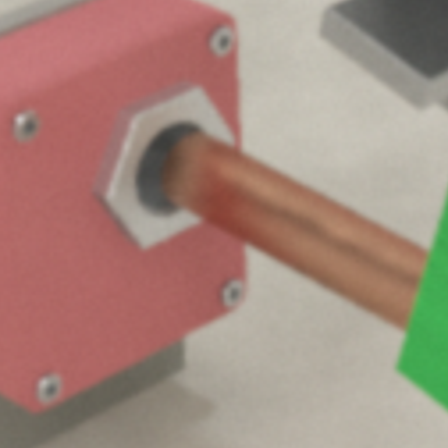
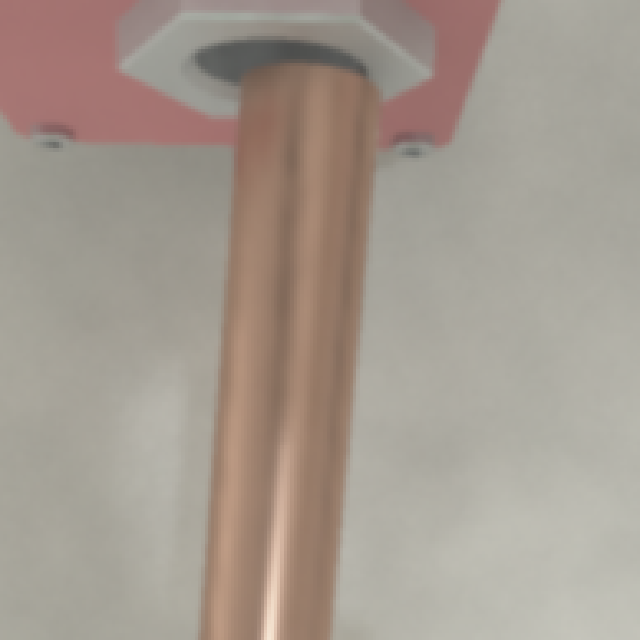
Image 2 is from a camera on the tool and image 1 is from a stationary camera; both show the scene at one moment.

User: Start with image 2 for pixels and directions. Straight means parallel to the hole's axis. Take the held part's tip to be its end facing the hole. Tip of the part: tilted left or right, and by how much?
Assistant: Right by 4°
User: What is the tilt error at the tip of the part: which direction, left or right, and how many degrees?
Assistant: Right, 4°
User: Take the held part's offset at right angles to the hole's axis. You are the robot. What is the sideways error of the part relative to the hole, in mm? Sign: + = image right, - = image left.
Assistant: +4.1 mm
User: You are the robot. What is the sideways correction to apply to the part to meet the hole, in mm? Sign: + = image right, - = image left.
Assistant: -4.1 mm
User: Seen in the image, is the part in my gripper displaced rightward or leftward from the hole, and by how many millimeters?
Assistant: Rightward, 4.1 mm
